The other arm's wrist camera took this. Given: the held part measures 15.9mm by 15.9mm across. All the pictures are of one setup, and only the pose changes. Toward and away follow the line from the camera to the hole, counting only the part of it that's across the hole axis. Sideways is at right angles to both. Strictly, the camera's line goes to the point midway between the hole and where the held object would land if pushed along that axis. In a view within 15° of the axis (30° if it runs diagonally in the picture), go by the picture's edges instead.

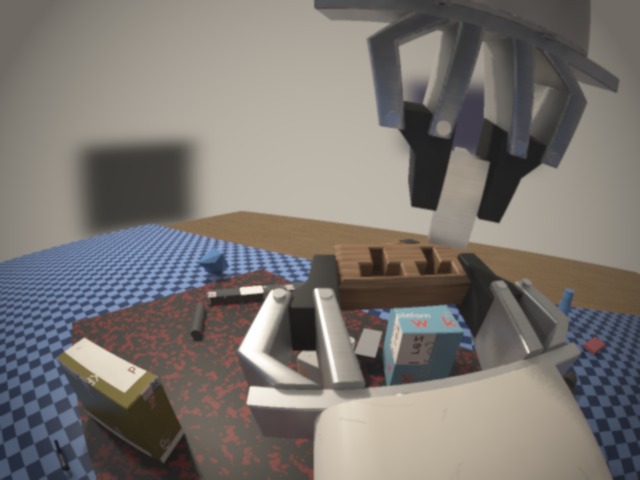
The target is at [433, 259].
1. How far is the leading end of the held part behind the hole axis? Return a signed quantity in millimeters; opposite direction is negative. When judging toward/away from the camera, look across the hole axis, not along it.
2
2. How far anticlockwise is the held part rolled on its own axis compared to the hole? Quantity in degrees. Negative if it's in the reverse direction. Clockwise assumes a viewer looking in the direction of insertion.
-19

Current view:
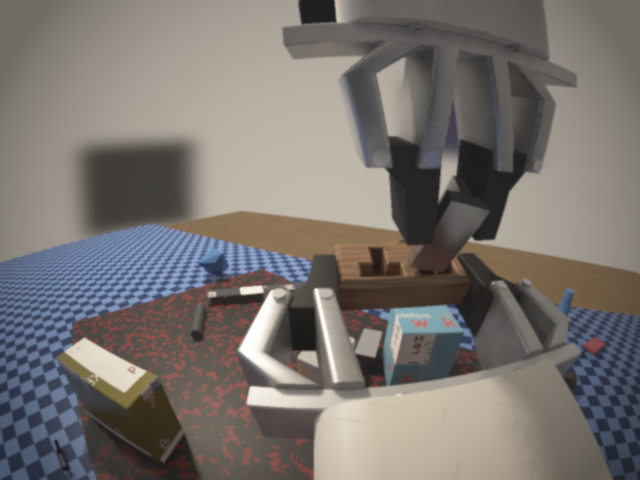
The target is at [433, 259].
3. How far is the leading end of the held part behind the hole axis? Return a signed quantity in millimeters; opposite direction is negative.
-3
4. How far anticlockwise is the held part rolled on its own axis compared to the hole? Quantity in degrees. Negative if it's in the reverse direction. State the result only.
-4

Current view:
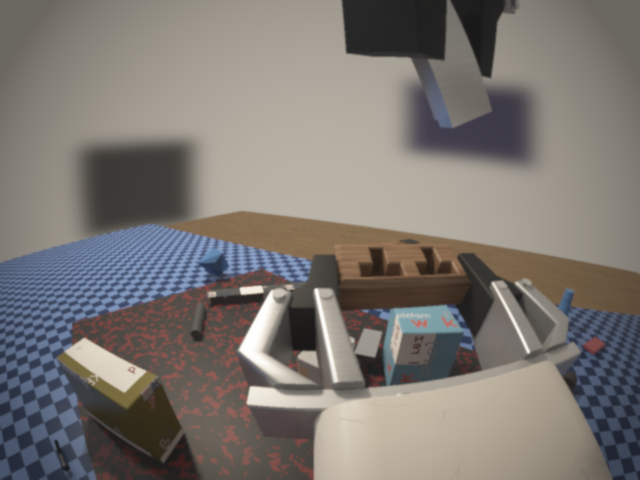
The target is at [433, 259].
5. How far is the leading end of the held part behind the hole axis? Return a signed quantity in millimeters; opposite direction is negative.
-15
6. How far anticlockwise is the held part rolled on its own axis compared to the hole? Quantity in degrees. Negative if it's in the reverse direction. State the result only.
13

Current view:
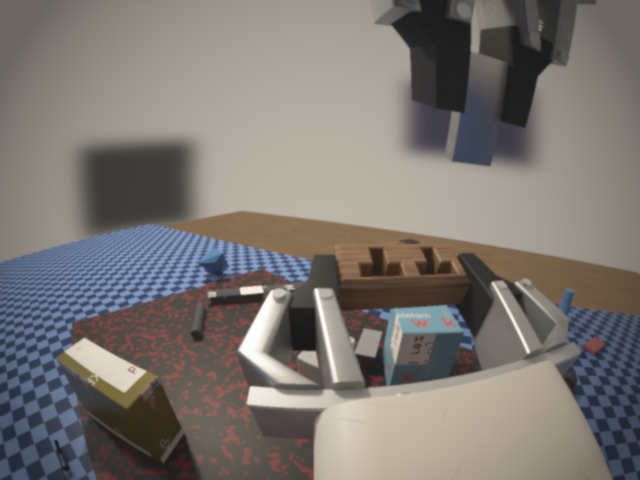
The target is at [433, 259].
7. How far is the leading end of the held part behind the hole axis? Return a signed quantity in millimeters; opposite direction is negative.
0
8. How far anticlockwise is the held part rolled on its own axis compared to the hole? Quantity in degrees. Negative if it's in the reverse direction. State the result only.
0
